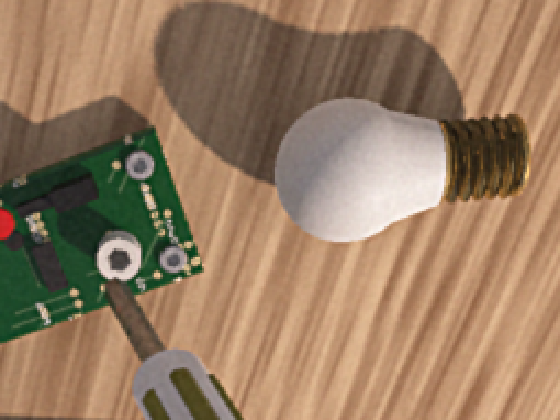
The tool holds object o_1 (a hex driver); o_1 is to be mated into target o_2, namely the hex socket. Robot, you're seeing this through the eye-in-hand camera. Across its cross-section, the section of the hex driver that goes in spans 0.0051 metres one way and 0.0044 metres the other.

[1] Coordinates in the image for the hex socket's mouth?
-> (118, 260)

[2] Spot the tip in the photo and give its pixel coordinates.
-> (114, 288)

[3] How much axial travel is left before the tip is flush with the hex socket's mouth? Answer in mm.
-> 16 mm

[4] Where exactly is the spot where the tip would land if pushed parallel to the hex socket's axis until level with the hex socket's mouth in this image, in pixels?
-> (115, 265)

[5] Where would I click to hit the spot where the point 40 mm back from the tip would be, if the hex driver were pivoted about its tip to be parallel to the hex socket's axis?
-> (111, 359)

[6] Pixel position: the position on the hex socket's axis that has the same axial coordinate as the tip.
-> (118, 282)

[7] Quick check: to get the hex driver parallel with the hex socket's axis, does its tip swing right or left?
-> right

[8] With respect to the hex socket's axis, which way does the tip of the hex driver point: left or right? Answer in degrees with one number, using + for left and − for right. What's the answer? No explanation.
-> +16

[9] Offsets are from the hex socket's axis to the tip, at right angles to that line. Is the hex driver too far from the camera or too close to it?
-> Too far from the camera, by 1 mm.

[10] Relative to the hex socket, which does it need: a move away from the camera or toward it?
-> toward

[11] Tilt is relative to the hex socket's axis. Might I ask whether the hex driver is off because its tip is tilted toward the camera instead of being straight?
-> Yes

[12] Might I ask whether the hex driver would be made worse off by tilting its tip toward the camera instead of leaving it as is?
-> Yes

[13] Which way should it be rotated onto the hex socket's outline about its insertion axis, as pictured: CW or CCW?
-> CCW

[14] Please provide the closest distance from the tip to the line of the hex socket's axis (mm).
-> 1 mm
